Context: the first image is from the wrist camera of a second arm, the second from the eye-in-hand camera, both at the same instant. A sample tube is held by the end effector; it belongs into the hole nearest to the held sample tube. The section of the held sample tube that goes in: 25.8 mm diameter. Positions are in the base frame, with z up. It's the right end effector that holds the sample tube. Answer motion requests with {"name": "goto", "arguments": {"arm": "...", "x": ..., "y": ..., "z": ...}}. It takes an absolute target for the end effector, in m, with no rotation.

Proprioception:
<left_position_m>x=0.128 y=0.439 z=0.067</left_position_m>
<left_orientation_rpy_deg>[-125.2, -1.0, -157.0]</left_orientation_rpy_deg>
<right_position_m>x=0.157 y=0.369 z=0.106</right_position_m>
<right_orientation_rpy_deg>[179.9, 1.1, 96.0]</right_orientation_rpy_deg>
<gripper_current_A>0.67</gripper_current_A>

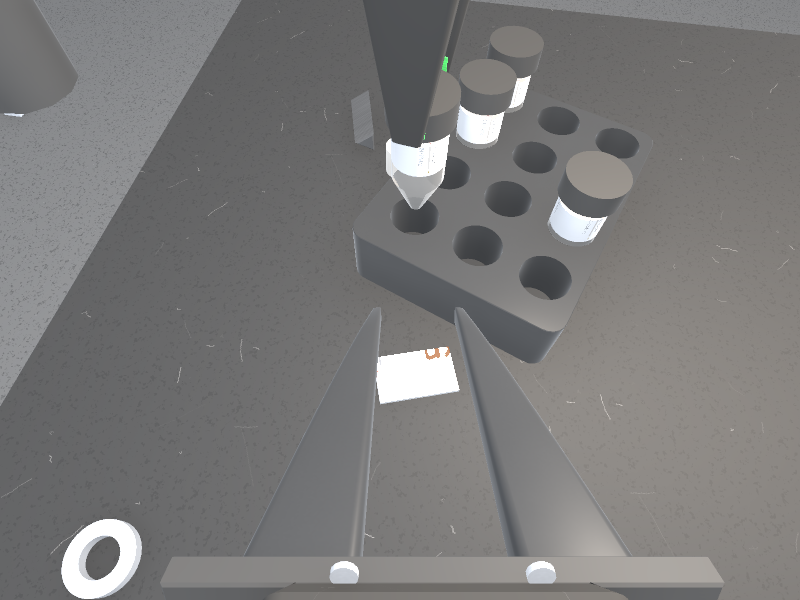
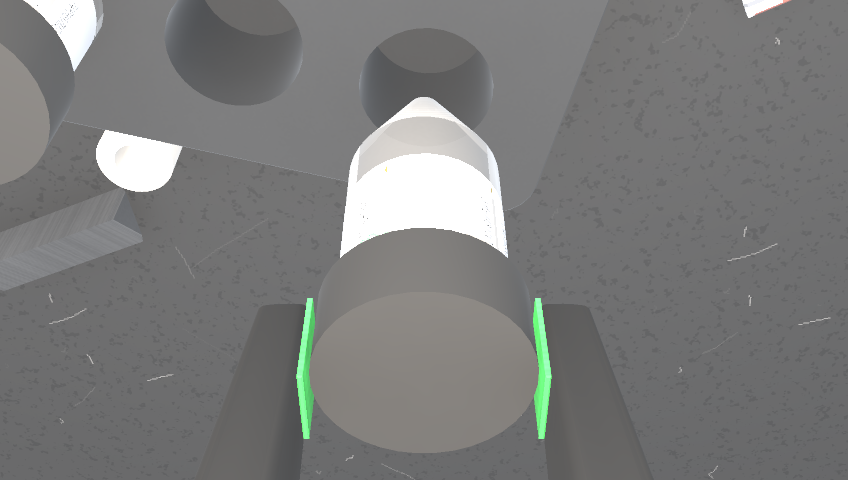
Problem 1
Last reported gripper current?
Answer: 0.67 A
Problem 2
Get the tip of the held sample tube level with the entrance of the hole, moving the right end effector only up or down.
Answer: {"name": "goto", "arguments": {"arm": "right", "x": 0.157, "y": 0.369, "z": 0.098}}
